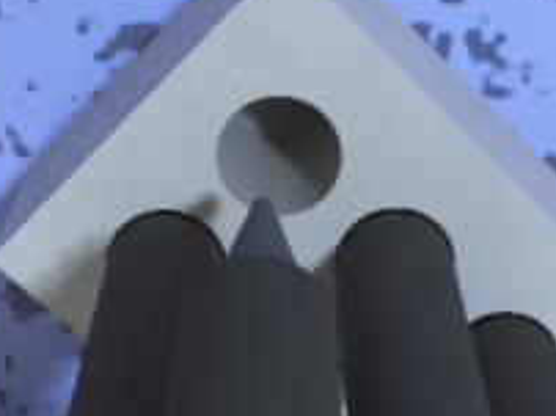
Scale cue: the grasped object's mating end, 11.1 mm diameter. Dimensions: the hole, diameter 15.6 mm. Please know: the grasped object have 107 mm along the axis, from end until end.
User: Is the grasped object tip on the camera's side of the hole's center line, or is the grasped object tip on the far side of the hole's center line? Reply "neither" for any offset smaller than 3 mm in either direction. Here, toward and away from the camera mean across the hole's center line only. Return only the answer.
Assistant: neither
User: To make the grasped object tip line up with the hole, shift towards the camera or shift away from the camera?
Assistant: Away
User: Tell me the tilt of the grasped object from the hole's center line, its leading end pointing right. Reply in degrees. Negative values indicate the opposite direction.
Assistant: 0
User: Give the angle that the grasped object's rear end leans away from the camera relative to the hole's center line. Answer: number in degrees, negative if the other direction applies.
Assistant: 0
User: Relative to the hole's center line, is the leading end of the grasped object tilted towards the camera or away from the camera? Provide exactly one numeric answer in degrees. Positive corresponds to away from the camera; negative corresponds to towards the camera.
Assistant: 0
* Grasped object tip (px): (262,205)
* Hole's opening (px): (279,156)
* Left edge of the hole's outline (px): (216,154)
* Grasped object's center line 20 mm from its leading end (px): (259,279)
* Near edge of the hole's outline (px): (281,95)
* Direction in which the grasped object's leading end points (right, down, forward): [-0.01, -0.47, 0.88]
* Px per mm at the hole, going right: 8.1
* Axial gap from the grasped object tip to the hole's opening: 18.8 mm
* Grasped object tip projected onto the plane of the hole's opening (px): (265,149)
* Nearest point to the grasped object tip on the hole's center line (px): (278,214)
